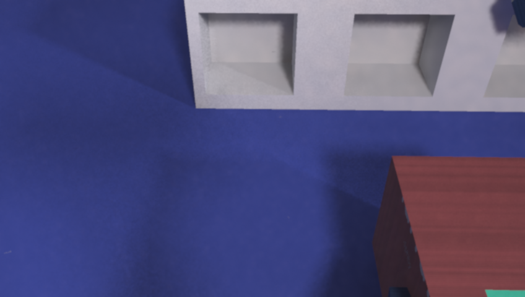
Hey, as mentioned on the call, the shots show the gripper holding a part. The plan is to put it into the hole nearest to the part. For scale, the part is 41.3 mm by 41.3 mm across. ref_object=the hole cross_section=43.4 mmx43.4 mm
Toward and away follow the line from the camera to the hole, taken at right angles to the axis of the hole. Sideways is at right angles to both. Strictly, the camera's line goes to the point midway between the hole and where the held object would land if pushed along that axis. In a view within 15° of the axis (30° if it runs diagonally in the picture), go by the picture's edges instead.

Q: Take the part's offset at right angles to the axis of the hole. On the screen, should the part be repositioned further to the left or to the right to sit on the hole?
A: It should be repositioned further to the right.
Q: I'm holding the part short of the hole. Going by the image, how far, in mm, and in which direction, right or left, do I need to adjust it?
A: 1.0 mm, right
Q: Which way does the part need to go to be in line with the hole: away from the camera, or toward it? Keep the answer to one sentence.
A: It needs to go toward the camera.
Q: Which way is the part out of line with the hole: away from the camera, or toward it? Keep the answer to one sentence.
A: It is out of line away from the camera.
